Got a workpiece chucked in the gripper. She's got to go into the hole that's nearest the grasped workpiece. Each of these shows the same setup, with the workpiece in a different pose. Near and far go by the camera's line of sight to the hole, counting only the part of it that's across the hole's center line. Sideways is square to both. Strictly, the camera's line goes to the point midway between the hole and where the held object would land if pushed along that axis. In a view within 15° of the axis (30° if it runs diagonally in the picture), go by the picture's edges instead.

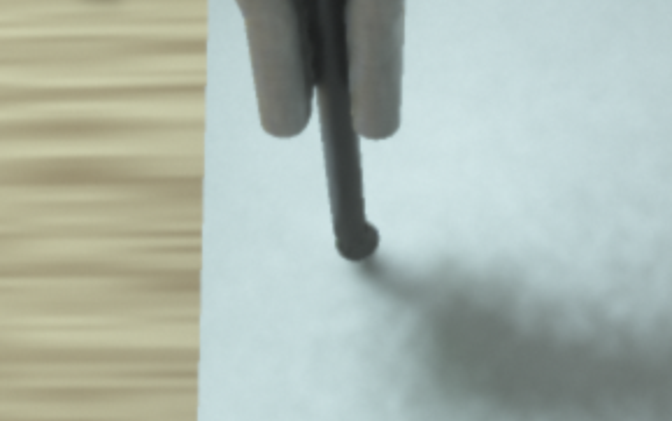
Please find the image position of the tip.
(351, 247)
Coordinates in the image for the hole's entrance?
(357, 240)

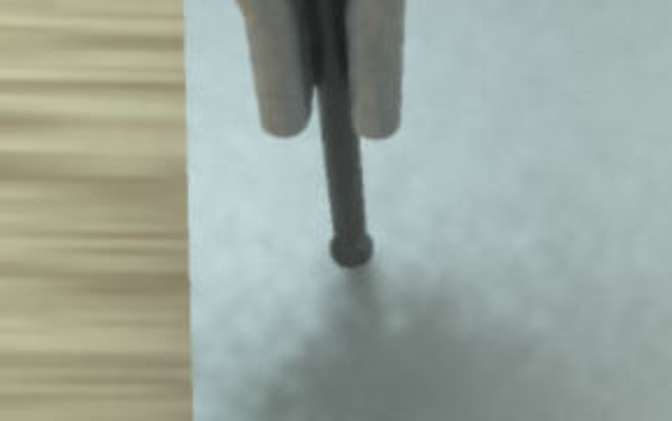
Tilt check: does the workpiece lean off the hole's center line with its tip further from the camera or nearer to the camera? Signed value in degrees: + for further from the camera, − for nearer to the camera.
0.0
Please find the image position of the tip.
(351, 247)
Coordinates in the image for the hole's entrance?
(351, 247)

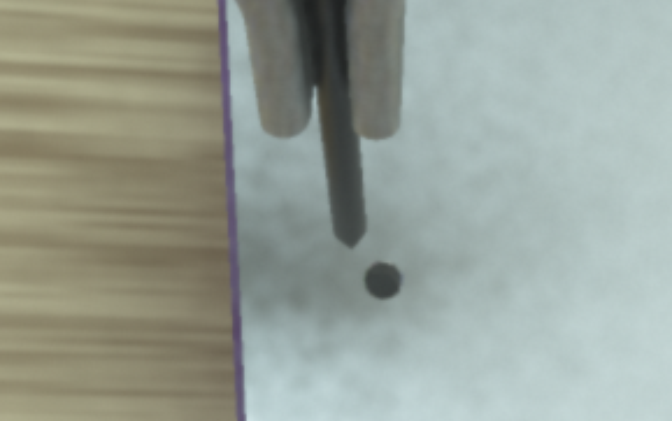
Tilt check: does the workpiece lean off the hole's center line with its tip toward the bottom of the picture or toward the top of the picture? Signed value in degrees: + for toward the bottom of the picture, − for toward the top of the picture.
+8.0
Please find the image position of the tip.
(351, 247)
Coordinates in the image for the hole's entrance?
(383, 279)

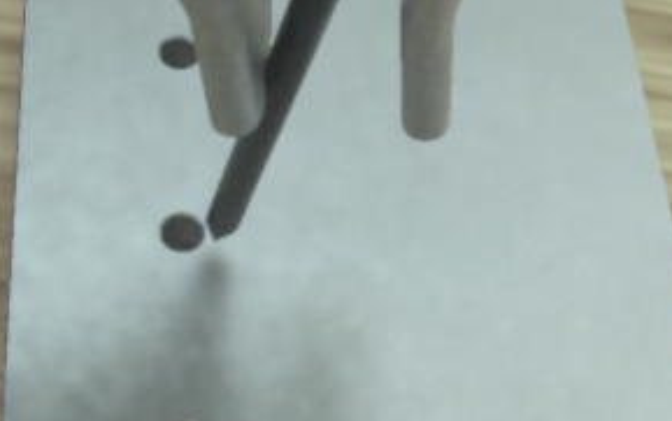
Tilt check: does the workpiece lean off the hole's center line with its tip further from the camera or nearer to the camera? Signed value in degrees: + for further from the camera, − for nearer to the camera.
+6.0
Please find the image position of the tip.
(215, 239)
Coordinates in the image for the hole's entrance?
(182, 232)

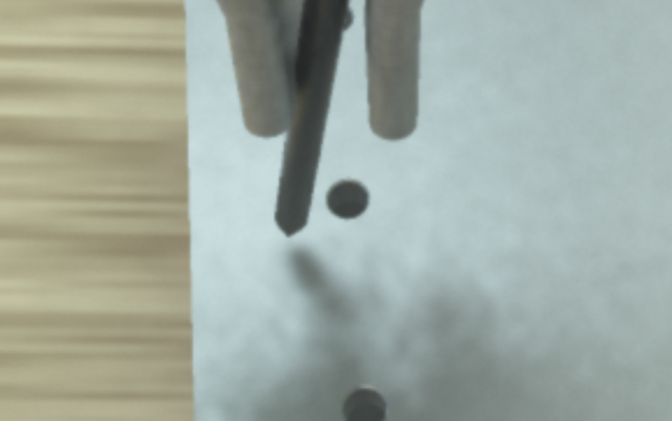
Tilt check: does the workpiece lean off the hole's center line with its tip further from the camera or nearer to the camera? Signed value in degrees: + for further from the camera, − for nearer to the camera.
+3.4
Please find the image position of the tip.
(288, 235)
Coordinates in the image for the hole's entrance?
(347, 198)

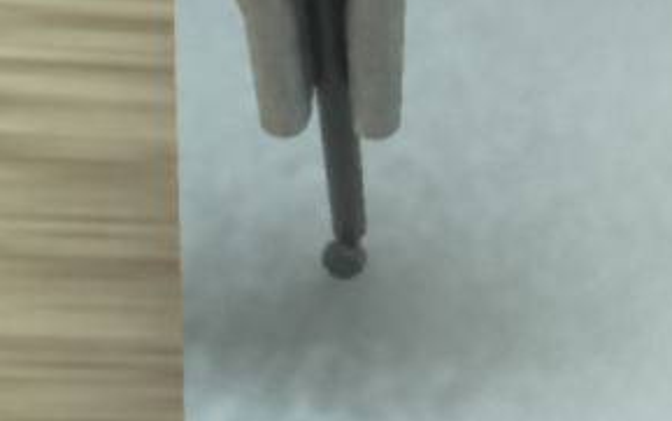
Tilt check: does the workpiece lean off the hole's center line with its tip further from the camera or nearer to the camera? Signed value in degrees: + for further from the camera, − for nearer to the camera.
-2.7
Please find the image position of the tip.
(351, 247)
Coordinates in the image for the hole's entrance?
(344, 257)

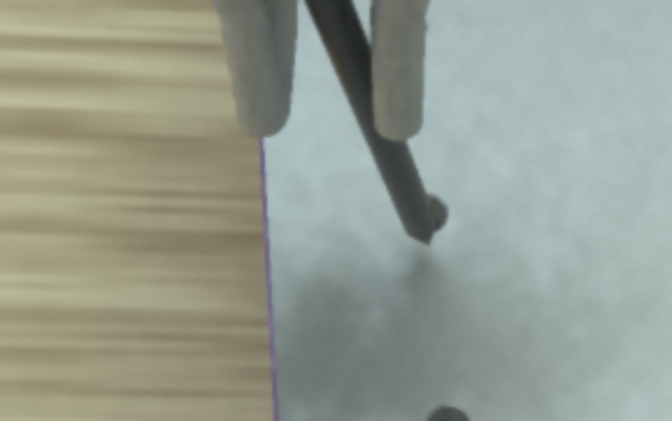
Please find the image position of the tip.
(428, 243)
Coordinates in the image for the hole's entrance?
(426, 213)

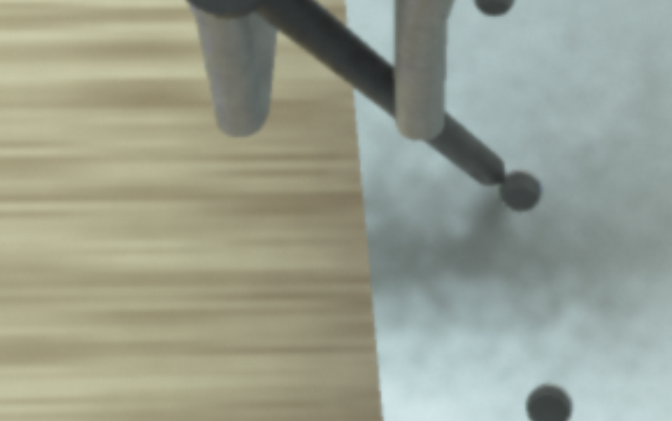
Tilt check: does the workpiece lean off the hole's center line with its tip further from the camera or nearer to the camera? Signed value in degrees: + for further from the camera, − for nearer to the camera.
+4.8
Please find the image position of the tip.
(502, 181)
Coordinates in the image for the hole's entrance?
(520, 190)
